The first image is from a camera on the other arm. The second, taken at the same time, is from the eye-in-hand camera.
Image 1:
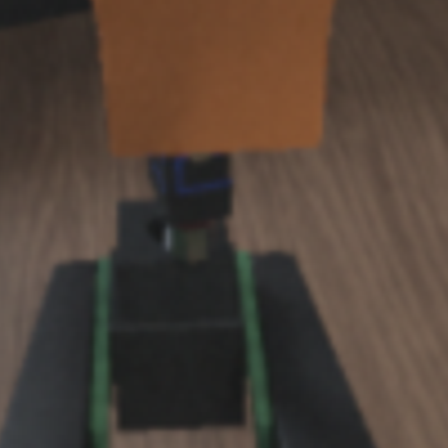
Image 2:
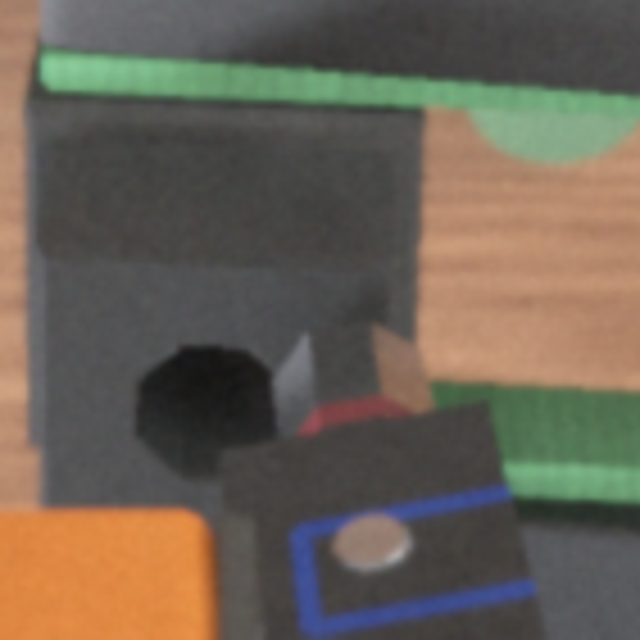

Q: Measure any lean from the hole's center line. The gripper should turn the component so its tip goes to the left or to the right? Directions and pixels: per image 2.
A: So the tip goes to the right.

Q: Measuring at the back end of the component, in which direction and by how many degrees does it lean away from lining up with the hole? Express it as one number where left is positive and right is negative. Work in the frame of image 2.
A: -4°

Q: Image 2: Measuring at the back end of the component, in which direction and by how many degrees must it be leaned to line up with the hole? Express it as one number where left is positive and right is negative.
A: +4°

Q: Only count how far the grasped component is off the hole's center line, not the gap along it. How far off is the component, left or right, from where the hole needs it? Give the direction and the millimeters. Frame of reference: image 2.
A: 5.6 mm right

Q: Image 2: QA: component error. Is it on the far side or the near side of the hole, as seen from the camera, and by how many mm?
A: Near side, 2.3 mm
